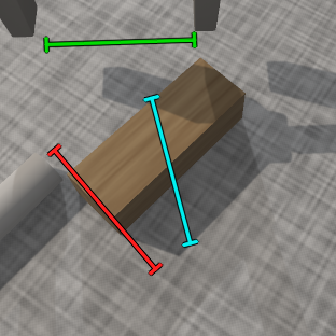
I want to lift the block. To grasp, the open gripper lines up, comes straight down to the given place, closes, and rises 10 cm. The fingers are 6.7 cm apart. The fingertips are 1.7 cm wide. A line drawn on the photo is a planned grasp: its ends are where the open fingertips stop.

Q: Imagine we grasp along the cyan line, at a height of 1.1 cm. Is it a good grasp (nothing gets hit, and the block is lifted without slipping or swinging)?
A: Yes.
